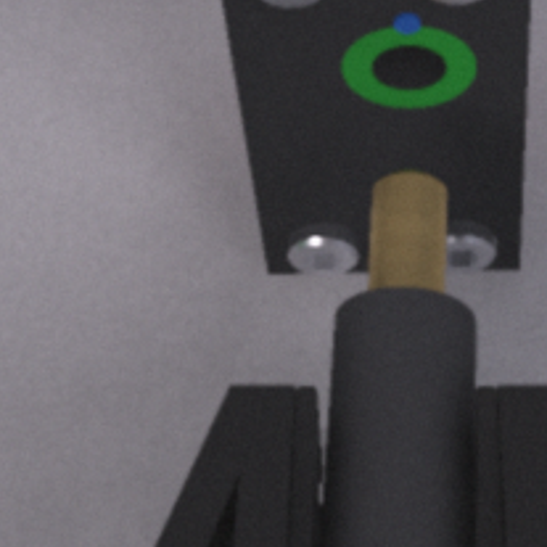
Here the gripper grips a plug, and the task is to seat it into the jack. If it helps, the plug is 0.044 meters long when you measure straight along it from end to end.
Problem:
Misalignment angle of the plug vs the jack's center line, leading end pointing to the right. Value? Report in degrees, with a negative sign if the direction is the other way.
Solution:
+2.2

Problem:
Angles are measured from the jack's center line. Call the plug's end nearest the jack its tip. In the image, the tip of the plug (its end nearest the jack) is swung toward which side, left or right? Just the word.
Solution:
right

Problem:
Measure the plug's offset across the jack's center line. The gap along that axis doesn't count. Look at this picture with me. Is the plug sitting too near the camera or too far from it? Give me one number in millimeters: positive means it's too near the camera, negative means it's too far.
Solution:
-0.7 mm

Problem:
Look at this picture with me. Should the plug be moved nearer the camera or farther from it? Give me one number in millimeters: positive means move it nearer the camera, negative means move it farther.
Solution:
+0.7 mm

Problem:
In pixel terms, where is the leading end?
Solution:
(410, 183)

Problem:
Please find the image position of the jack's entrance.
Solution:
(409, 67)

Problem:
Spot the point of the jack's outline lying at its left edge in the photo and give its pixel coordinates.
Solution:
(371, 68)

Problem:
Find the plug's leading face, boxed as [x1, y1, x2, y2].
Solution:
[384, 169, 436, 197]

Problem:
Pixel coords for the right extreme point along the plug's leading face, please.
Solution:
(436, 184)

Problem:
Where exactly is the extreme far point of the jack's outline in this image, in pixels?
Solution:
(409, 90)

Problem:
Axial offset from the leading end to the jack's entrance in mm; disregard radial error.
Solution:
10.1 mm

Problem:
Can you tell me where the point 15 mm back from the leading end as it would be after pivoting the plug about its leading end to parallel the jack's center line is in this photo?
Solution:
(411, 373)

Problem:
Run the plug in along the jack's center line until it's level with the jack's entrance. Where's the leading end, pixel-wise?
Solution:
(409, 73)

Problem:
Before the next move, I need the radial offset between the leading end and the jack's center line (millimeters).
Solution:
0.7
